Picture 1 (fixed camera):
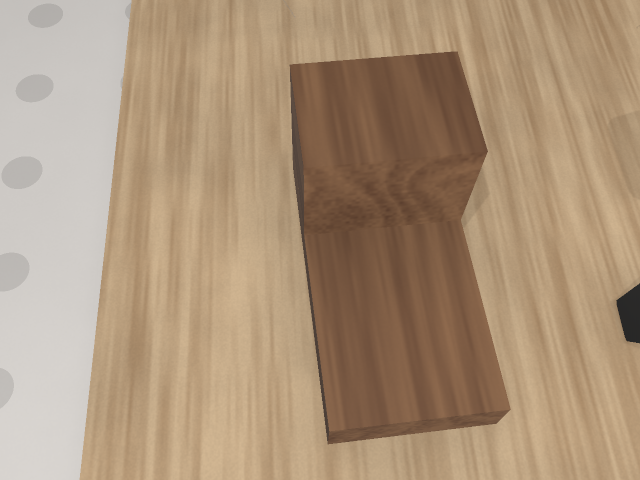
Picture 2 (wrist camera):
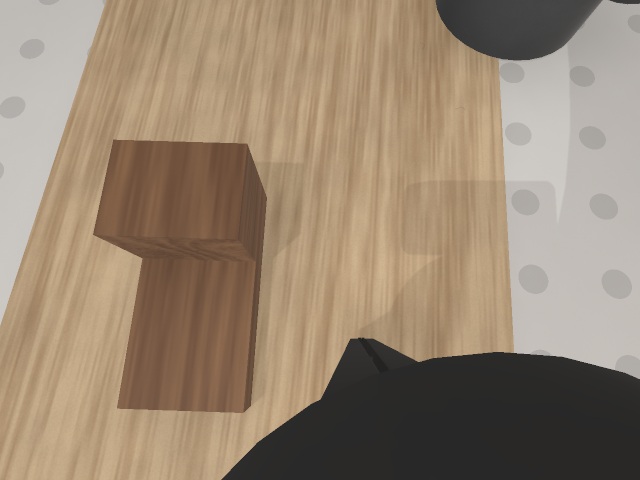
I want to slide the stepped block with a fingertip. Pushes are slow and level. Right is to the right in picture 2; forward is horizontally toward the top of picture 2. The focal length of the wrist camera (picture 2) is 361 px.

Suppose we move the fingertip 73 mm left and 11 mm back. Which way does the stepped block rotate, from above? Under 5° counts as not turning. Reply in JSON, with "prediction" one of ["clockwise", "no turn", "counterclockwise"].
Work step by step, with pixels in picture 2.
The push goes from (361, 351) to (196, 377).
In picture 2, it goes mostly left.
The center of mass is at (196, 253). Projected to the push's height, it's at (204, 259).
The push's line passes below the center of mass.
Pushing left, below the center of mass, turns it clockwise.
Answer: {"prediction": "clockwise"}
